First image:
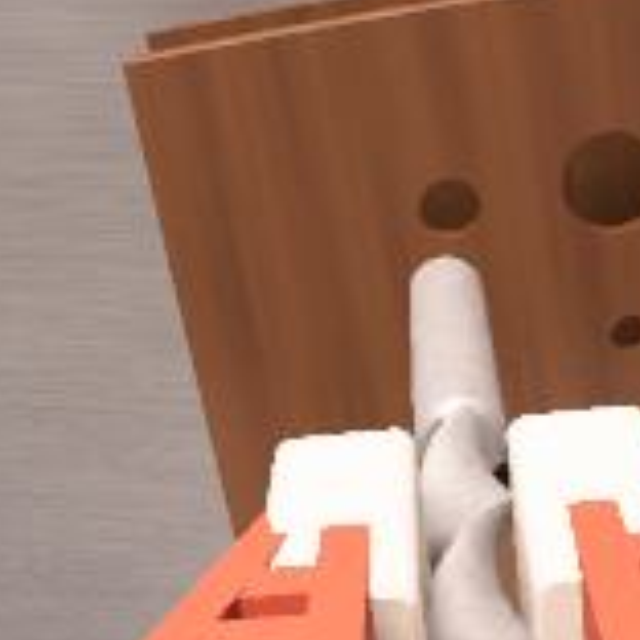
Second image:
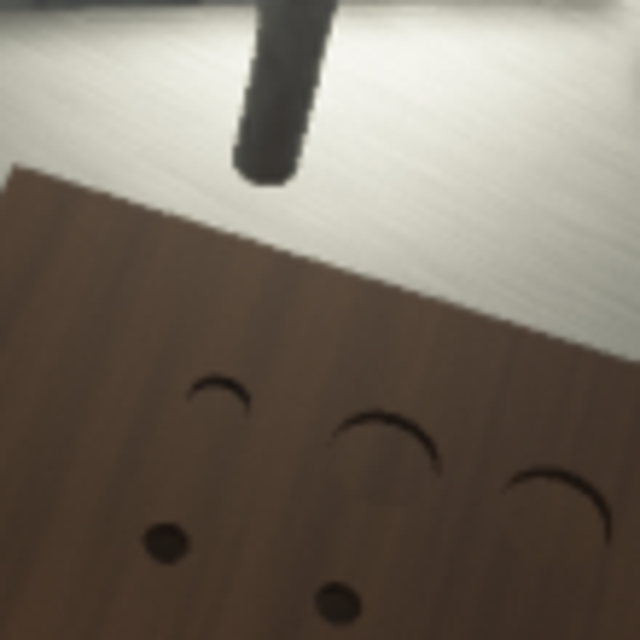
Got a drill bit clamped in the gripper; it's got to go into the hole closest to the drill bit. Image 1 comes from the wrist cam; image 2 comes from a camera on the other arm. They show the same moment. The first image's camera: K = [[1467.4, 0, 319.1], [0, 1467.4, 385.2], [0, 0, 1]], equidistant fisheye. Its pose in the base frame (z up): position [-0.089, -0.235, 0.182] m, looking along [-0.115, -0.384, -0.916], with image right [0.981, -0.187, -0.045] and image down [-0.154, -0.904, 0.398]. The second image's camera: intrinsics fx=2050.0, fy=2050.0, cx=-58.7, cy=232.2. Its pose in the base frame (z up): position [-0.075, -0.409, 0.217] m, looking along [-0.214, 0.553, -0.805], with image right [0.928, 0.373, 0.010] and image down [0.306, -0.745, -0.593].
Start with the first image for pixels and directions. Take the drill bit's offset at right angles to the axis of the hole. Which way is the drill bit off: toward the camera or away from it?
Toward the camera, 3.9 mm.

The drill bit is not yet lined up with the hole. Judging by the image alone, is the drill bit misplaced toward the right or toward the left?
Toward the left

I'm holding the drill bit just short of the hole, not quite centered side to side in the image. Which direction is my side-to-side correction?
Rightward.
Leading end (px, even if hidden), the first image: (445, 289)
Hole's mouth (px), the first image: (450, 208)
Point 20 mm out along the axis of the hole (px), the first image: (457, 264)
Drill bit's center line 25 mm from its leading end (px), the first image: (457, 403)
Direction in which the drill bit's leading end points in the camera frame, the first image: [0.04, -0.40, 0.92]
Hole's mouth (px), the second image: (219, 402)
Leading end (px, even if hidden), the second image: (264, 165)
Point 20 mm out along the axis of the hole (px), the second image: (241, 302)
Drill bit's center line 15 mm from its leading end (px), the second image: (286, 65)
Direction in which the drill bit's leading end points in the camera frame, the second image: [-0.01, 0.59, 0.81]
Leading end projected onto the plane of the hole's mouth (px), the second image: (219, 371)
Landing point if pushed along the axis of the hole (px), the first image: (433, 177)

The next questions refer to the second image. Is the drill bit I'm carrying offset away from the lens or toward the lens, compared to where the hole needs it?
It's offset away from the lens.
